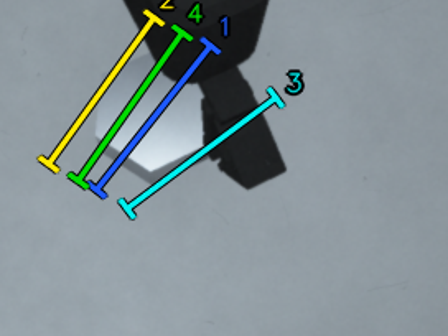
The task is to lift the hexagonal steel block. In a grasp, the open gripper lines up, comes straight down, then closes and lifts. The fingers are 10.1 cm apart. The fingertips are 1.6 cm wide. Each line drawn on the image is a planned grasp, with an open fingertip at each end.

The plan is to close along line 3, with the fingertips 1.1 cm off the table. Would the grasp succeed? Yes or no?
No
